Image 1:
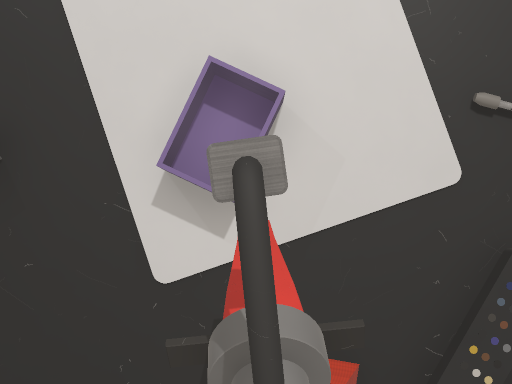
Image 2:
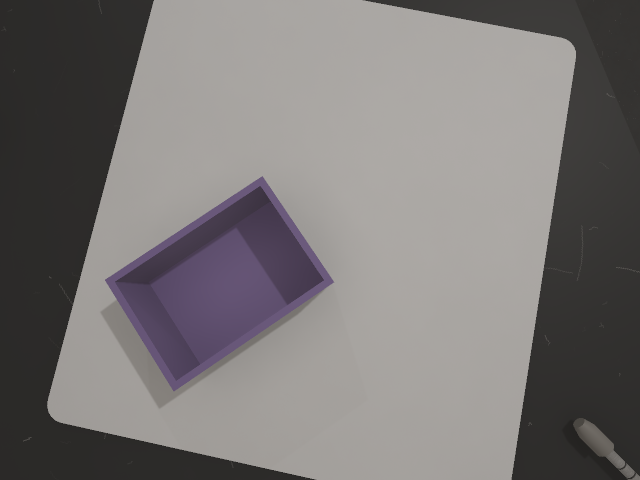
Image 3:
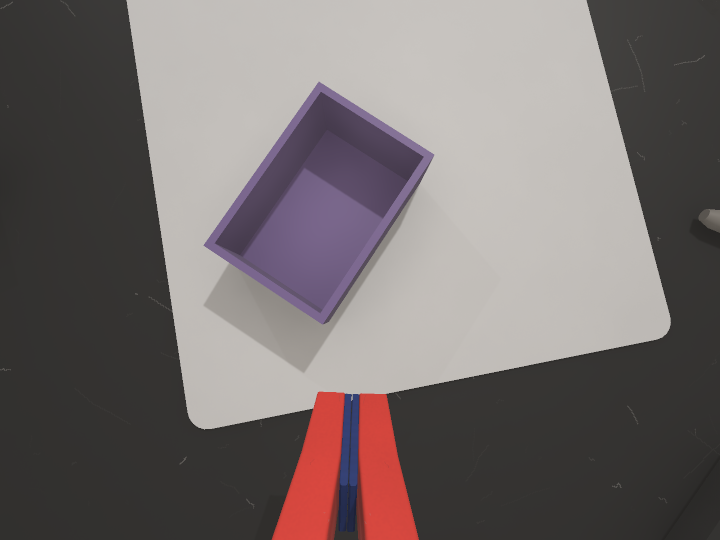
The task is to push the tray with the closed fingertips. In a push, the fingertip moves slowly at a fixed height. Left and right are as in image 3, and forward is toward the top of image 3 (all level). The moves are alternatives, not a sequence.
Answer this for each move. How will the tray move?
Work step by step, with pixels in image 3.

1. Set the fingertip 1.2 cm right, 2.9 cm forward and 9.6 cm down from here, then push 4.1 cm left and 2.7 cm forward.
Center of mass: [324, 212]
Path: [374, 318] to [303, 271]
Looking along the push, its line passes 3.5 cm left of the center of mass.
Pushing on the left turns it clockwise.
Answer: It slides, and turns clockwise by about 30° (seen from above).

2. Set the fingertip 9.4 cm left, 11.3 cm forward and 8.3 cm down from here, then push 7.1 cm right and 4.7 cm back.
Center of mass: [324, 212]
Path: [183, 166] to [310, 250]
Looking along the push, its line passes 2.3 cm right of the center of mass.
Pushing on the right turns it counterclockwise.
Answer: It slides, and turns counterclockwise by about 50° (seen from above).

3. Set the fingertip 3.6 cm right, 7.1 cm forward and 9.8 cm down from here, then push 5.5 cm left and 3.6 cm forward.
Center of mass: [324, 212]
Path: [415, 246] to [321, 186]
Looking along the push, its line passes 1.3 cm right of the center of mass.
Pushing on the right turns it counterclockwise.
Answer: It slides, and turns counterclockwise by about 25° (seen from above).

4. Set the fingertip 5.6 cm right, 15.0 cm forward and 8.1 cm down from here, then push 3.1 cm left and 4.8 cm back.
Center of mass: [324, 212]
Path: [453, 103] to [398, 186]
Looking along the push, its line passes 2.8 cm left of the center of mass.
Pushing on the left turns it clockwise.
Answer: It slides, and turns clockwise by about 25° (seen from above).

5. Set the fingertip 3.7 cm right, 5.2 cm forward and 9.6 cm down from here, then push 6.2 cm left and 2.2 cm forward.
Center of mass: [324, 212]
Path: [417, 278] to [309, 241]
Looking along the push, its line passes 1.8 cm left of the center of mass.
Pushing on the left turns it clockwise.
Answer: It slides, and turns clockwise by about 30° (seen from above).
